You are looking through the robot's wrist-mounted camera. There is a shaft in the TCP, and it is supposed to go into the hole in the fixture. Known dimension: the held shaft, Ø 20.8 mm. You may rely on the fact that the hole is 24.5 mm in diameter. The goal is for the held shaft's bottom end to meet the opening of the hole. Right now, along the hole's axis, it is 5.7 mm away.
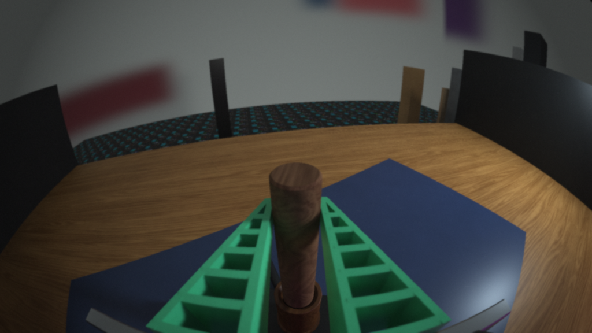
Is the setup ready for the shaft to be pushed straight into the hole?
No. Move the shaft 4.8 mm away from the viewer. Then guide it straight in.

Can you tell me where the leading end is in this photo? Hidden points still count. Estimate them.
(298, 295)

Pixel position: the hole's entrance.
(297, 293)

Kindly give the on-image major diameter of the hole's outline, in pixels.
34

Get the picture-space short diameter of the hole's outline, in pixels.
29

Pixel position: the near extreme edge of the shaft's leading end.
(298, 307)

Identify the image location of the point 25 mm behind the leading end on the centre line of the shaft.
(297, 276)

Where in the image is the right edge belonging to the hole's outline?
(315, 292)

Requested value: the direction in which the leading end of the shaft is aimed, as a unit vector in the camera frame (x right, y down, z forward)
[0.02, 0.88, 0.48]

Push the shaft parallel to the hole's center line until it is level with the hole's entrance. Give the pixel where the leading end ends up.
(298, 298)
